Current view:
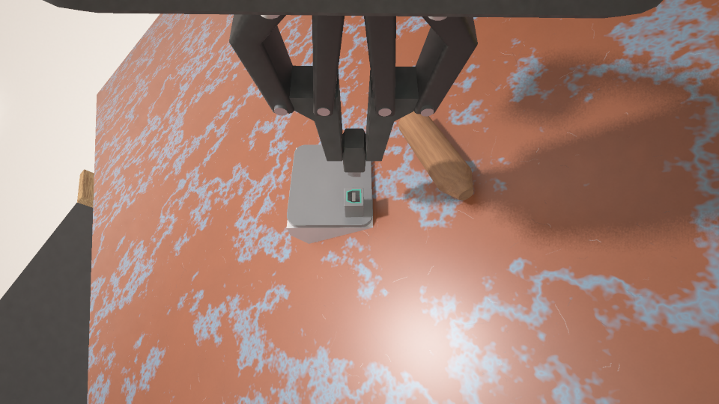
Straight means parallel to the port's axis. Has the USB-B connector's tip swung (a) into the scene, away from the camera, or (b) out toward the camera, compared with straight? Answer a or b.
a
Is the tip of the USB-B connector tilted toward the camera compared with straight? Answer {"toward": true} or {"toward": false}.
{"toward": false}
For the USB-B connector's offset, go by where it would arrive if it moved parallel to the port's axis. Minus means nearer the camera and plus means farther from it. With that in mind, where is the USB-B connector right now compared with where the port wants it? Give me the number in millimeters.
+4.5 mm
